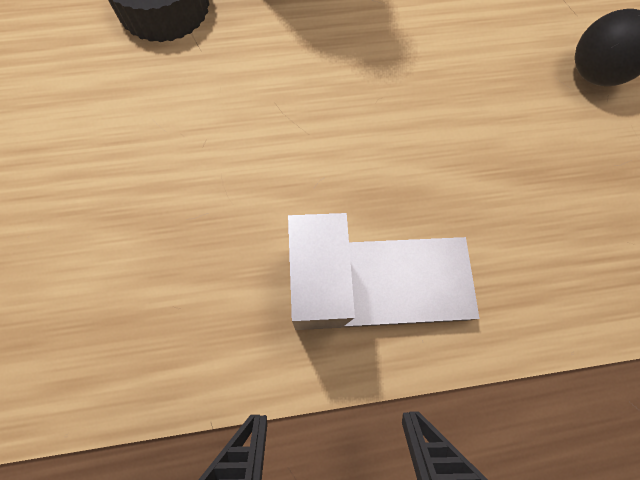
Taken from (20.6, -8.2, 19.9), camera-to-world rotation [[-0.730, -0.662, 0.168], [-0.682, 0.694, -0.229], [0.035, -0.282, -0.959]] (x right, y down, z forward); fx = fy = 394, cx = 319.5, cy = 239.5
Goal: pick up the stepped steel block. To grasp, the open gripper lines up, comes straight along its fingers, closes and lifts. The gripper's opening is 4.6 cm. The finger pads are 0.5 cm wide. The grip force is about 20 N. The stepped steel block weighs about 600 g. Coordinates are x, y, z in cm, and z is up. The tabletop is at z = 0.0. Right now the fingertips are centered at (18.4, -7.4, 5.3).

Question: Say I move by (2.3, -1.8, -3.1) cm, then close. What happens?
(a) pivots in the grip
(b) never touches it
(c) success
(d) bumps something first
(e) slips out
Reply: b
